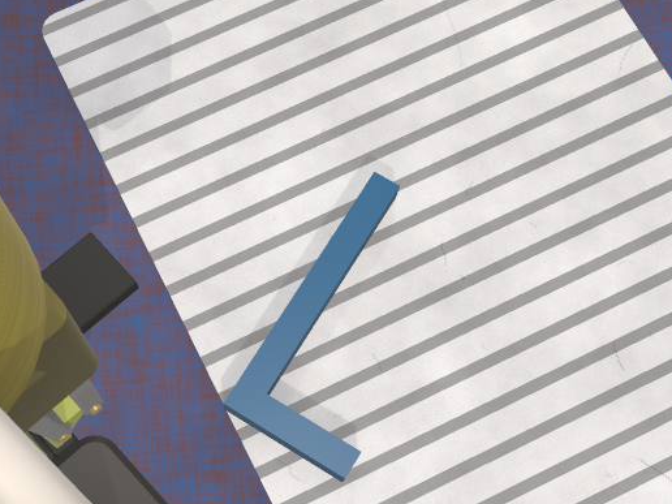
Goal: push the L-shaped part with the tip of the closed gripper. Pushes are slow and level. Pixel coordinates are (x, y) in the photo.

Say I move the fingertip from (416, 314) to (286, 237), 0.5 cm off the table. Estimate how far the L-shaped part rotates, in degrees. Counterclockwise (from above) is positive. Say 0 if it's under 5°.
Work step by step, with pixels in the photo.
In the photo, it goes mostly left.
The center of mass is at (310, 333).
The push's line passes above the center of mass.
Pushing left, above the center of mass, turns it counterclockwise.
Answer: 32
